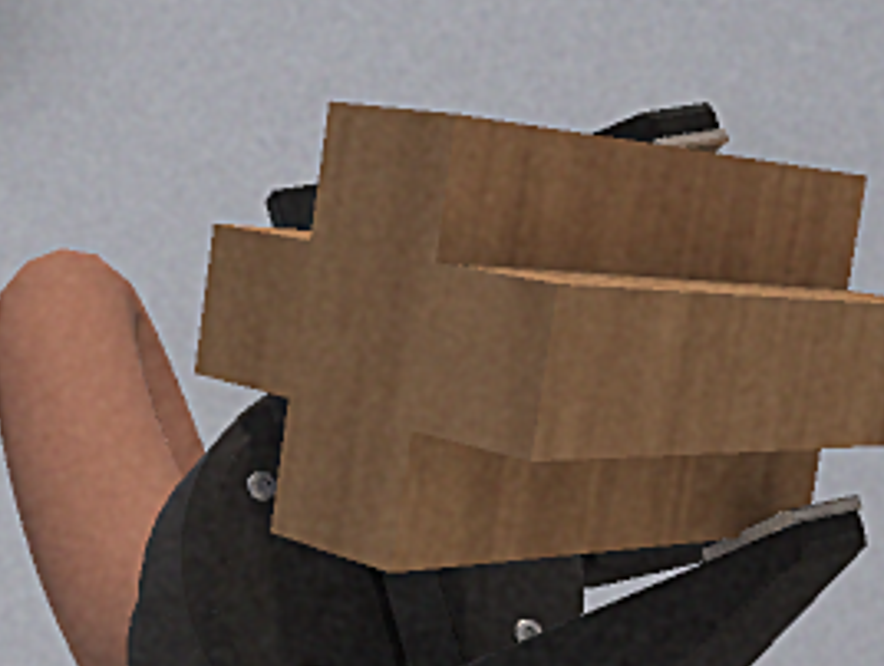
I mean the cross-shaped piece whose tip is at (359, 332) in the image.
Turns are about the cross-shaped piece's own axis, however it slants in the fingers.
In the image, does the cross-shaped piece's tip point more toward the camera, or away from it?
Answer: Toward
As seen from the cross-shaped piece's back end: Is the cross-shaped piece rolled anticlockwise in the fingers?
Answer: Yes
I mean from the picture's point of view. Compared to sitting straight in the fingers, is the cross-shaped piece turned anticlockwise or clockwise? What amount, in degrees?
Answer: 31° clockwise
